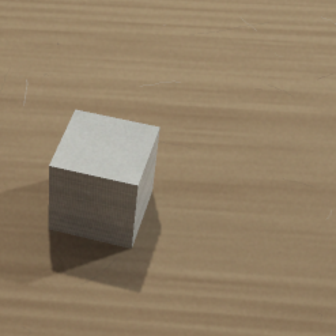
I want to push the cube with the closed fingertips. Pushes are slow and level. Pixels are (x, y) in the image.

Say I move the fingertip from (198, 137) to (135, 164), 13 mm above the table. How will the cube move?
It slides along with almost no turn.
